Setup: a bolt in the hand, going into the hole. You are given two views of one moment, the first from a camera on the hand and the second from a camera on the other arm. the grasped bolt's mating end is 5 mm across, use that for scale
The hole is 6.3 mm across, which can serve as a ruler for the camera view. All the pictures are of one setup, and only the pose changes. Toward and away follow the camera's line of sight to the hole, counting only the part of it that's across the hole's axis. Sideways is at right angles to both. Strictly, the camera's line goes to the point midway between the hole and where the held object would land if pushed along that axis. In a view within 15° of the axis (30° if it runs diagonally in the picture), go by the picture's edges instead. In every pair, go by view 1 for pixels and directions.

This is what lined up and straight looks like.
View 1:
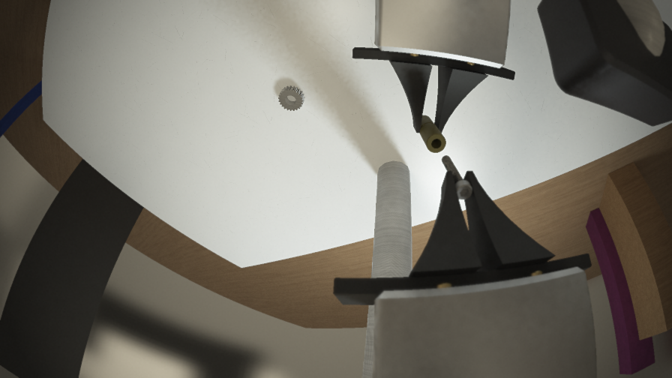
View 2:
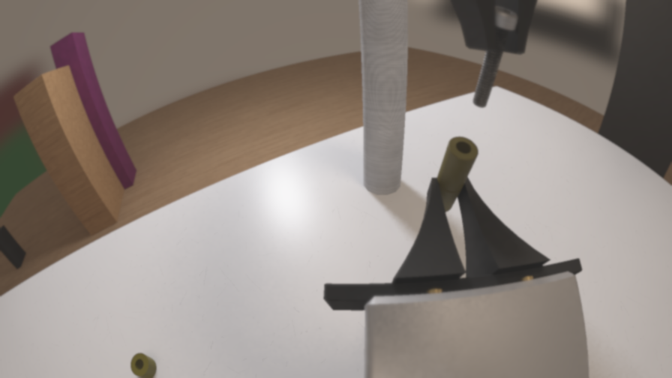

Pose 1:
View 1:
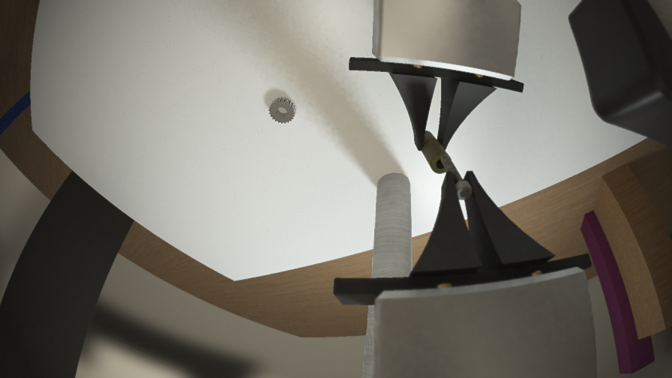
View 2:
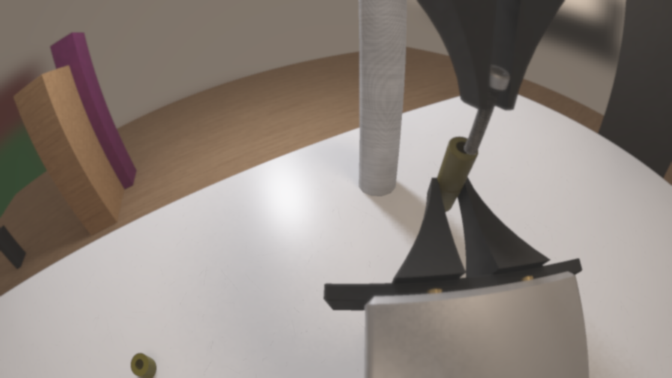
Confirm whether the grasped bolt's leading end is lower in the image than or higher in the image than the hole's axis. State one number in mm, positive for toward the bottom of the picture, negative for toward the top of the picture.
-5.1
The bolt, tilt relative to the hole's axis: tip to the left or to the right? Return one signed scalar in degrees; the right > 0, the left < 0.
1.1
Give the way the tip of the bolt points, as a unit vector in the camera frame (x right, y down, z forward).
[0.10, -0.55, 0.83]

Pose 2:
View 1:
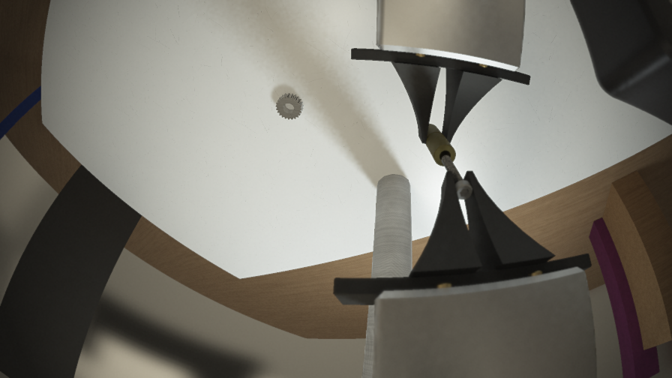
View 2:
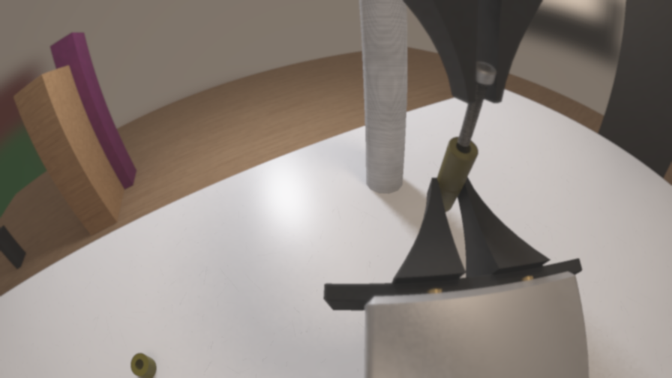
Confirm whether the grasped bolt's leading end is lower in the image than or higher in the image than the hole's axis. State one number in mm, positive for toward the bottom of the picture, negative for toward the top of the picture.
1.2
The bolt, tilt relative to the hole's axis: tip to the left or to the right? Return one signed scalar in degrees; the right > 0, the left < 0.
-0.7
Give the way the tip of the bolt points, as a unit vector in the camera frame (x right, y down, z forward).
[0.11, -0.53, 0.84]

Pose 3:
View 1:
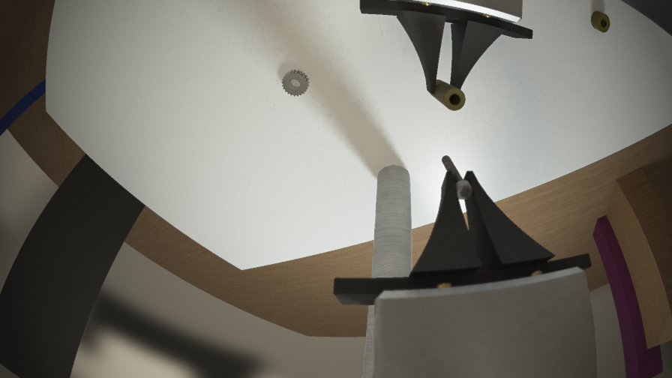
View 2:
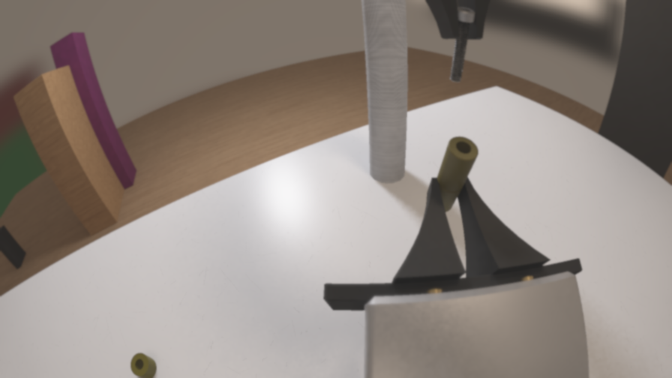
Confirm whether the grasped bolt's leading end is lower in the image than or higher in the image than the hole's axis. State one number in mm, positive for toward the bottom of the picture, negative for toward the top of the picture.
29.7
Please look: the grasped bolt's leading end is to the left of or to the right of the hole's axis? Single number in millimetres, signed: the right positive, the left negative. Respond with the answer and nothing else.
-3.3
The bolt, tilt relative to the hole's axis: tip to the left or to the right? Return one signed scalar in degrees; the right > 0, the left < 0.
-1.5
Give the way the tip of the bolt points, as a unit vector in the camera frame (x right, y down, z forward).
[0.11, -0.53, 0.84]

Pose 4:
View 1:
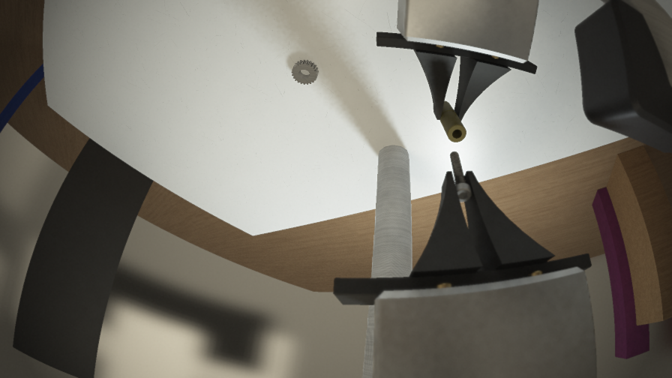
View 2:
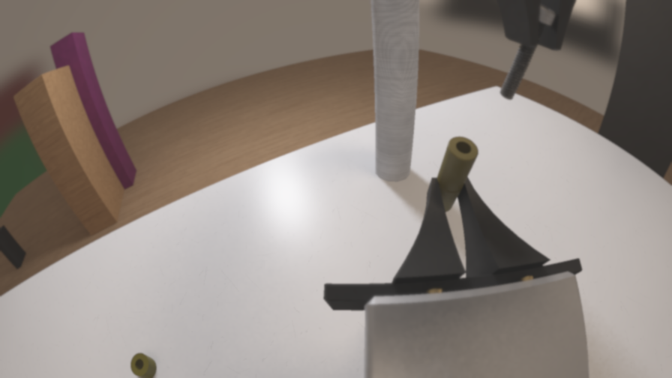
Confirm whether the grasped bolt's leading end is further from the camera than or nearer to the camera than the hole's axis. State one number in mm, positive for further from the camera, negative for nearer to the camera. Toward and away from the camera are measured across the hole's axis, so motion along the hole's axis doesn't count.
-5.4
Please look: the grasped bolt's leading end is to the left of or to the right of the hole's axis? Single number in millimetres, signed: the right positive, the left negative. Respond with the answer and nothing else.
-6.6
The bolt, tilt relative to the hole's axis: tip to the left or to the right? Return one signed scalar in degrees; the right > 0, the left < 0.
5.2
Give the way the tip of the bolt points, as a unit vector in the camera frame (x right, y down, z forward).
[0.23, -0.64, 0.73]

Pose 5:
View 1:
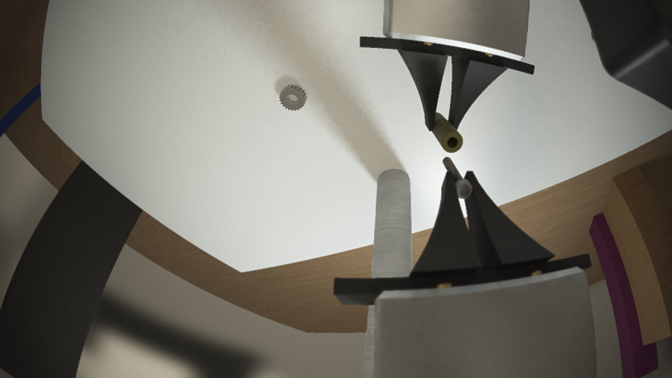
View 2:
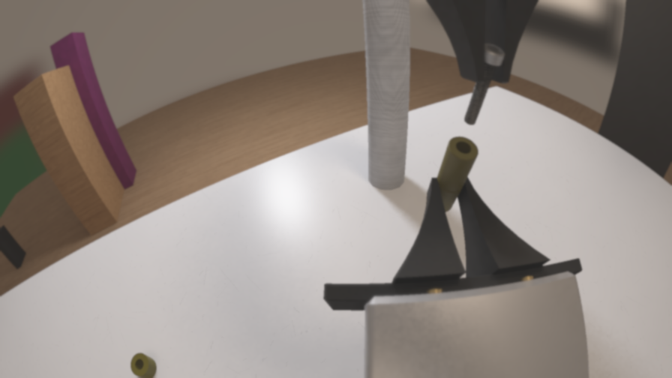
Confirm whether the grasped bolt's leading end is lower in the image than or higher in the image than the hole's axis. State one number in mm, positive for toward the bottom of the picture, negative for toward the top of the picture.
8.2
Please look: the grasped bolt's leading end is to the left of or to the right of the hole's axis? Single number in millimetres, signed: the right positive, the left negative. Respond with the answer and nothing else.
-3.4
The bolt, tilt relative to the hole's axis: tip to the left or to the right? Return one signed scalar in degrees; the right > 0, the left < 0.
0.9
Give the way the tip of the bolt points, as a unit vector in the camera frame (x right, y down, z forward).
[0.13, -0.50, 0.86]
